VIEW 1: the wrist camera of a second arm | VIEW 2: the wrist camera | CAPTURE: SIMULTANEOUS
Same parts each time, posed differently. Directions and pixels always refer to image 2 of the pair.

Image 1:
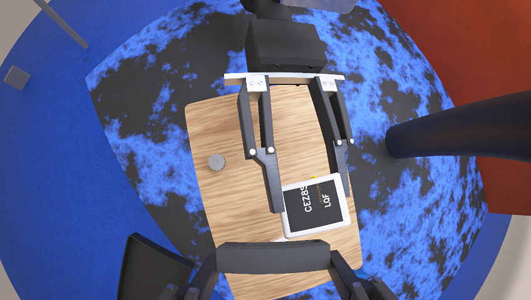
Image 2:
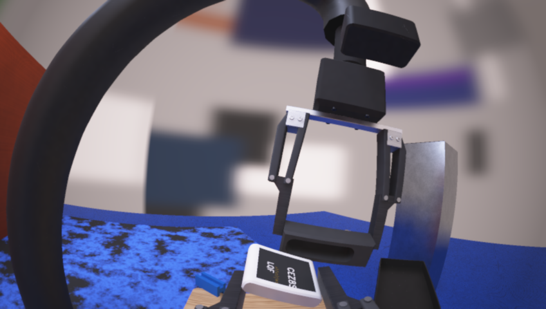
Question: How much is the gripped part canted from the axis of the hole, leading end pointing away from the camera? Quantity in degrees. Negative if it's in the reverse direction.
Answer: -1
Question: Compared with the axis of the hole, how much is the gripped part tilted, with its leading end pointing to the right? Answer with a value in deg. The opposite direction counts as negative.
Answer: -9
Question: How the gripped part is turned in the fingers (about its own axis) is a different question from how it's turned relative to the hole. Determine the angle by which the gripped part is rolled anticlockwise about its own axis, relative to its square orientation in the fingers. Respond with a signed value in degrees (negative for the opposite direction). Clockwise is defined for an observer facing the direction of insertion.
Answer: -25
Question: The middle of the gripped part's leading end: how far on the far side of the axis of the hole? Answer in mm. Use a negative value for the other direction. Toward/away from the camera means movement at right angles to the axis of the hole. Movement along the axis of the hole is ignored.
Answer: 3.9
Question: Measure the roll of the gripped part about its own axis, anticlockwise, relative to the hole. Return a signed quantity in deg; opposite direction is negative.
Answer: -13
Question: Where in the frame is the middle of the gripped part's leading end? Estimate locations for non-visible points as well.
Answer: (281, 257)
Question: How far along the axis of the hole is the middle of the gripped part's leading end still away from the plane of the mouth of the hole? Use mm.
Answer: 6.4 mm

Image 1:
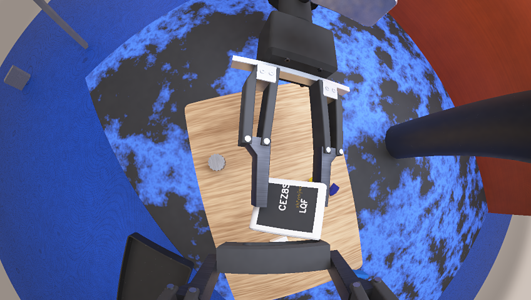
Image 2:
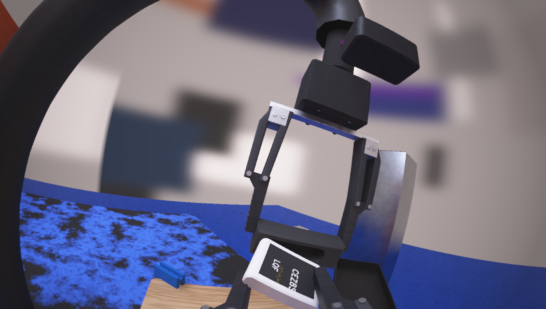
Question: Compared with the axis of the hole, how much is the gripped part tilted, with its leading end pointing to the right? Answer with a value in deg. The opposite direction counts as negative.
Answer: 14
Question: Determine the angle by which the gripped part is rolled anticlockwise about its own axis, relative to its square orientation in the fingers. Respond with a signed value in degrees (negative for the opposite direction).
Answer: -32
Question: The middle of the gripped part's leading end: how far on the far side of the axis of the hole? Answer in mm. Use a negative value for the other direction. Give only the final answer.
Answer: 0.6
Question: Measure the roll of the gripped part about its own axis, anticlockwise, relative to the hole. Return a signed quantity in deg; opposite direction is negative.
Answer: -12
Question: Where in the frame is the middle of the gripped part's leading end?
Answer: (290, 256)
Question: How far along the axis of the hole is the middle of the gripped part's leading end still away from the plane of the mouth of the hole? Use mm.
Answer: 6.3 mm

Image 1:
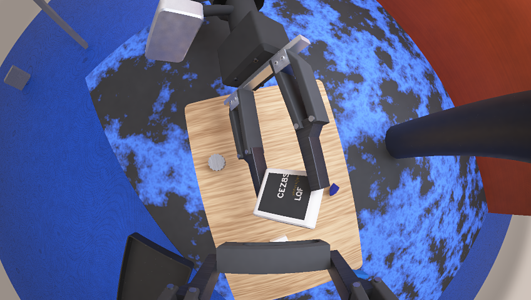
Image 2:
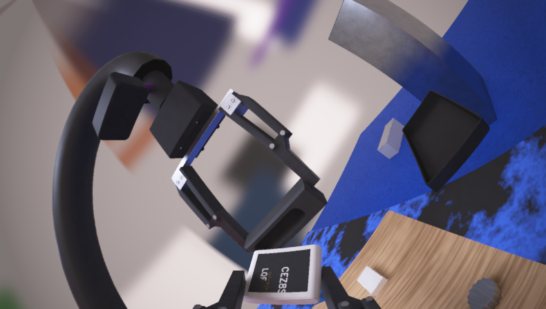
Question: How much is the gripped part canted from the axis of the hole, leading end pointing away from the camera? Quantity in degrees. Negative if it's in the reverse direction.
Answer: -16
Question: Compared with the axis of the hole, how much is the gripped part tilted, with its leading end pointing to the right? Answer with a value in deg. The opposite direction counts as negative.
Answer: 8
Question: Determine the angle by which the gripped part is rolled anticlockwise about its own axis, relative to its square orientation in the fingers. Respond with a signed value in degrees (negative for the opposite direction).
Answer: 20
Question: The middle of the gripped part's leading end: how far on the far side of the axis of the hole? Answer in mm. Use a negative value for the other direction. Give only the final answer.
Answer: 6.8
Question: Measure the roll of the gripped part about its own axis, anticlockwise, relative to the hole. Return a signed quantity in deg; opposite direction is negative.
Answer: -31
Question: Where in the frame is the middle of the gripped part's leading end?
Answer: (286, 251)
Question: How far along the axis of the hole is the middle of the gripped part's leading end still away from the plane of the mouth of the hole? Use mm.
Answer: 17.3 mm

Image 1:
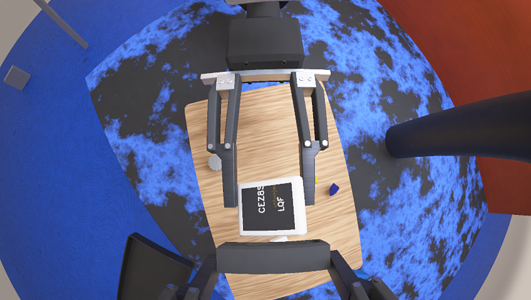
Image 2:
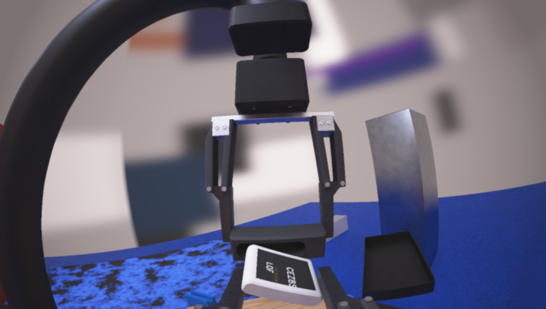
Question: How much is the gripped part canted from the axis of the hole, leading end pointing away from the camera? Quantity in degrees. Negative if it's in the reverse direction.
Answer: 0
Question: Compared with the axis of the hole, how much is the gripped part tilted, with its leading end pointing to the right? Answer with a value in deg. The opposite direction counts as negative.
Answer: -2
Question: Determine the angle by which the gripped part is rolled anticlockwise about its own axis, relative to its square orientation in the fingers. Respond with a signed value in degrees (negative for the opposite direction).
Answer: -24
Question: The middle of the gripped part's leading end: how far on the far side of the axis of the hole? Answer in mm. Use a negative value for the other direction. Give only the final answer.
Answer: 4.0
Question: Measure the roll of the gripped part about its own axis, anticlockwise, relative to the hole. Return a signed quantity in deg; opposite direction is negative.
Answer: -24
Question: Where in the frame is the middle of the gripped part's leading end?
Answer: (279, 258)
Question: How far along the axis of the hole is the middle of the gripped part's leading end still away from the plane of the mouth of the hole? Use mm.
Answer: 6.2 mm
